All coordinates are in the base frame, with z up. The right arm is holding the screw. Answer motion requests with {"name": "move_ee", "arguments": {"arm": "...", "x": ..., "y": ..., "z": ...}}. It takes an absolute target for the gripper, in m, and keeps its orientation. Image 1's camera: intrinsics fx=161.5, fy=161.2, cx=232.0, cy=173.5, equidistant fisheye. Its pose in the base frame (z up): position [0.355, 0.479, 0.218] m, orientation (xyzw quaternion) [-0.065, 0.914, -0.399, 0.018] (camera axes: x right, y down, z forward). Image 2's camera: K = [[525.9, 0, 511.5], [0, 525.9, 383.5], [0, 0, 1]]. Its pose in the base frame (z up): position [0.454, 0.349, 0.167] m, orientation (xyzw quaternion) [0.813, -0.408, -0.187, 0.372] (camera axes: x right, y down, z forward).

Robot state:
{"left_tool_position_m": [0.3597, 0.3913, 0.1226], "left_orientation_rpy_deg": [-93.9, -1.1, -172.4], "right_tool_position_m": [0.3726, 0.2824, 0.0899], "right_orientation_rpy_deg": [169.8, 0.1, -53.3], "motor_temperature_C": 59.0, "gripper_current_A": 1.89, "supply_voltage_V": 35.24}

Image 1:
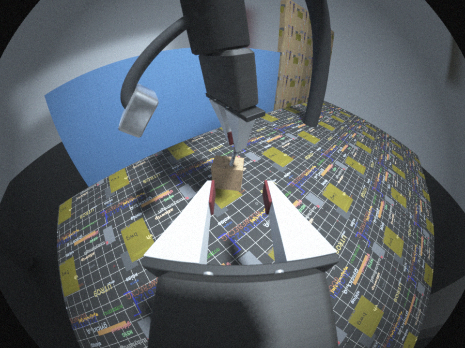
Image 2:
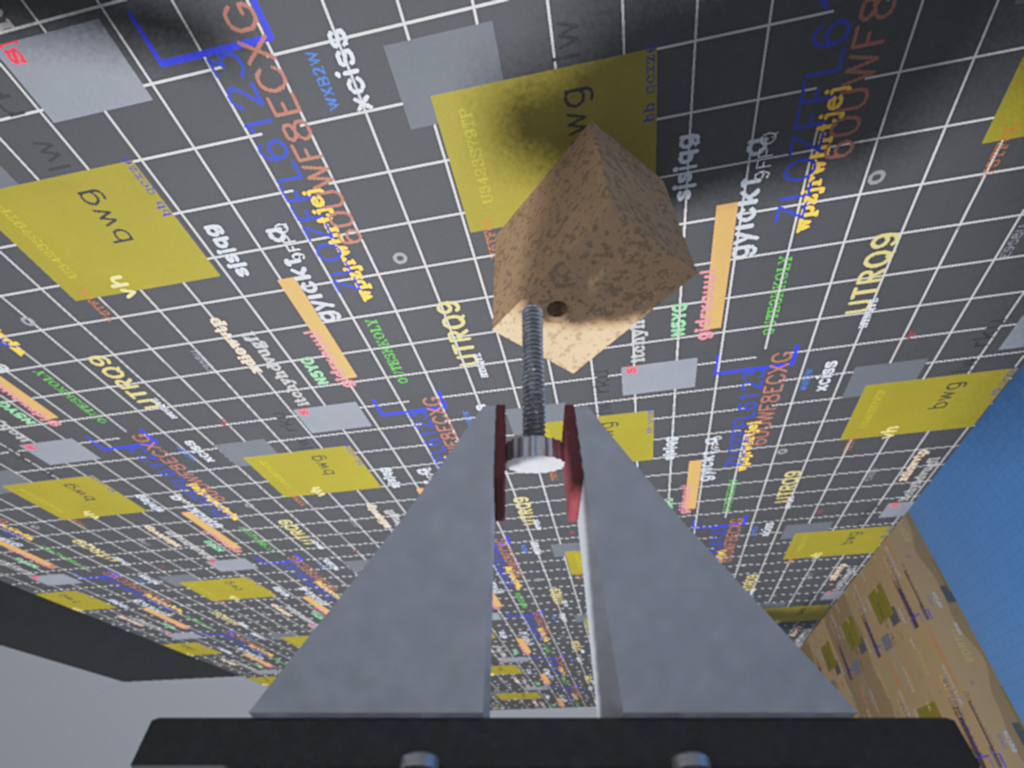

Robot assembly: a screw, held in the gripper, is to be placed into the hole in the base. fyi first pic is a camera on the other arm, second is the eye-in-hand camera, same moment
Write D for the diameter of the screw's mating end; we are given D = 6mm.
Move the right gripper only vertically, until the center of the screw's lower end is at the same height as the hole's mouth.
{"name": "move_ee", "arguments": {"arm": "right", "x": 0.3726, "y": 0.2824, "z": 0.0824}}
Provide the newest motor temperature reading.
59.0 C
